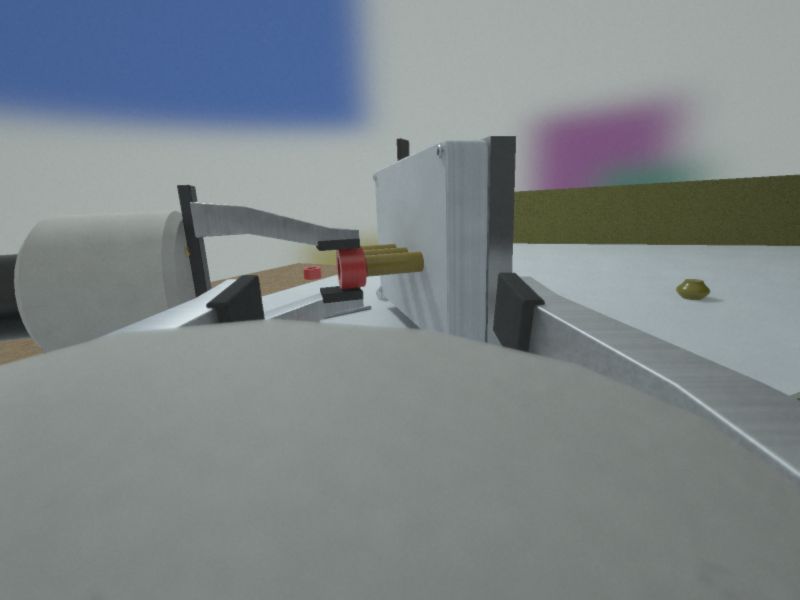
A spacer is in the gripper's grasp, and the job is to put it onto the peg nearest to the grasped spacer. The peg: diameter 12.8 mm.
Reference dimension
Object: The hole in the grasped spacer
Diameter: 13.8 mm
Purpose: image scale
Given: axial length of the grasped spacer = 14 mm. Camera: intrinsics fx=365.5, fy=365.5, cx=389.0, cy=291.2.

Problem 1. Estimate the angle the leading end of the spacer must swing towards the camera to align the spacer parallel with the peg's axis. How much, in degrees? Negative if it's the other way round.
0

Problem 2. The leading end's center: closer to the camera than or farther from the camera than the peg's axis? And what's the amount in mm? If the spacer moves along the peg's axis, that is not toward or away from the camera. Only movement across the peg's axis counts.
Unclear from this view: somewhere between 8.0 mm closer and 7.0 mm farther. I'd look again from closer, or from another side.
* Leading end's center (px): [362, 266]
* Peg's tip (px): [365, 266]
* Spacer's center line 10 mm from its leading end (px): [346, 268]
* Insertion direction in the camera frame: [0.96, -0.10, 0.24]
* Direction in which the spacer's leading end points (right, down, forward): [0.97, -0.10, 0.24]
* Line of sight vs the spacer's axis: 80 degrees
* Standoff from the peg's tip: 1.6 mm
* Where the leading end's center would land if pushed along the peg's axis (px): [365, 266]
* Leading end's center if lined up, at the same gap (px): [362, 266]
